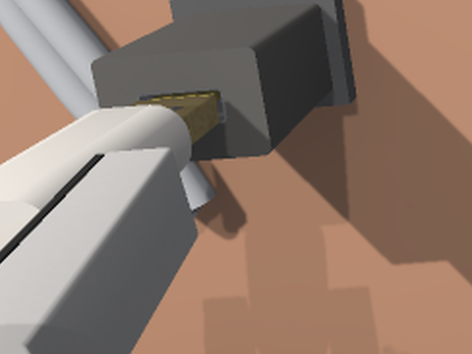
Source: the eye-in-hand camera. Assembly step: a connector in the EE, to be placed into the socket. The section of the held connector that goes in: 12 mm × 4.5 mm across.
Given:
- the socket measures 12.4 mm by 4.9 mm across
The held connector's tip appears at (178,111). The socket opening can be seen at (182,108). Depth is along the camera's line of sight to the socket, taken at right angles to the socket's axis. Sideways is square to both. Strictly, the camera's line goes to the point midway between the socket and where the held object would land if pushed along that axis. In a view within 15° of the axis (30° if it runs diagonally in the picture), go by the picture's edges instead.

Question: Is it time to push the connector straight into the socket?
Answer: Yes. It's lined up and straight, so slide it straight in.
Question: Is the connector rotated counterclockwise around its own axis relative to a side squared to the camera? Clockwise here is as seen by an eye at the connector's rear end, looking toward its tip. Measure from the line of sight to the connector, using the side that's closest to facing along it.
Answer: No
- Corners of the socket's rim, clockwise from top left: (138,95), (219,89), (225,120), (144,126)
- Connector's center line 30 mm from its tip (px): (53,199)
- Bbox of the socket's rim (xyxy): [138, 89, 225, 126]
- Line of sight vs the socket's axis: 32°
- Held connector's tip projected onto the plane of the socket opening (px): (182,108)
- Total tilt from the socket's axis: 0°
